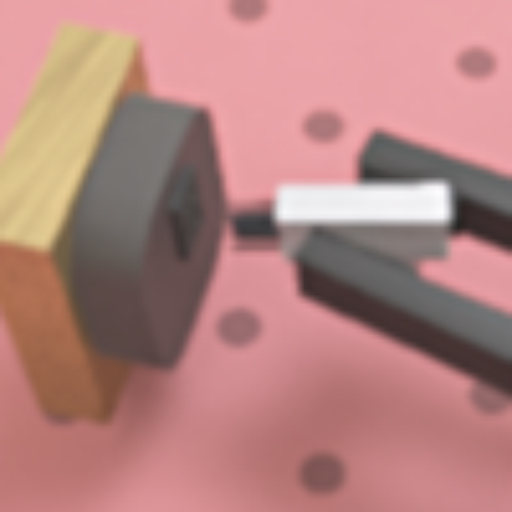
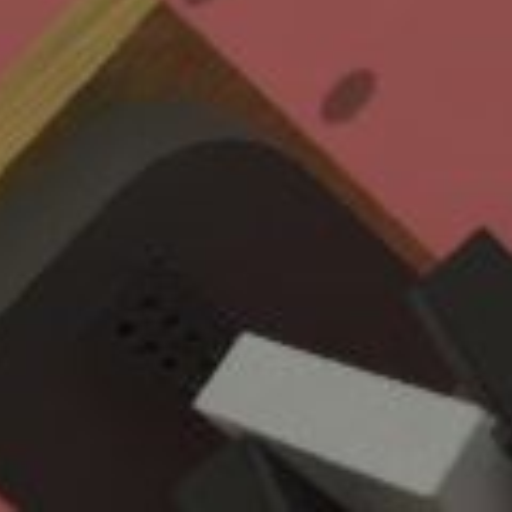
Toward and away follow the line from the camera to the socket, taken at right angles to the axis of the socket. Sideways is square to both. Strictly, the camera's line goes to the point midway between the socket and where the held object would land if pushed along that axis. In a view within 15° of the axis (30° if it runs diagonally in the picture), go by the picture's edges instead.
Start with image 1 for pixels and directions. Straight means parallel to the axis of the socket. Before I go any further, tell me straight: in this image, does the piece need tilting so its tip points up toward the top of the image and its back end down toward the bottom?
Yes
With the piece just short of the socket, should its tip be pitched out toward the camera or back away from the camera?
Back away from the camera
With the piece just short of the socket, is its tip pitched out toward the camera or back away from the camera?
Out toward the camera
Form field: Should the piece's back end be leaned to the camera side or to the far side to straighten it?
The back end should be leaned 8° to the camera side.
